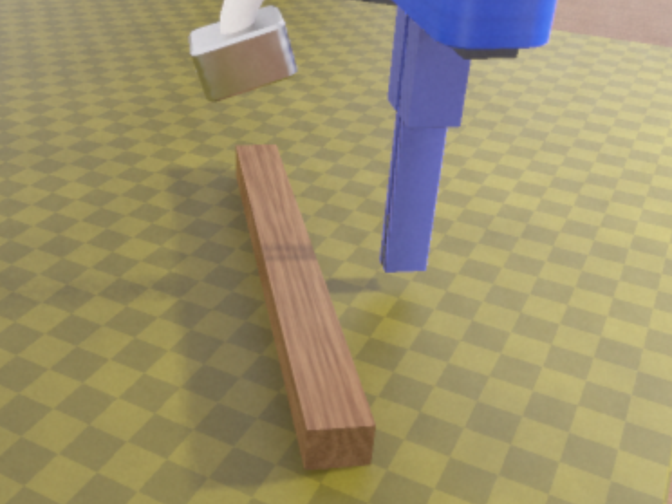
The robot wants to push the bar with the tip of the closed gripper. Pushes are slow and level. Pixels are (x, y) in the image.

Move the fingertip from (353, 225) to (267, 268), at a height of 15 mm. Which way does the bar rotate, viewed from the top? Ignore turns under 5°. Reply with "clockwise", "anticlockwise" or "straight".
straight
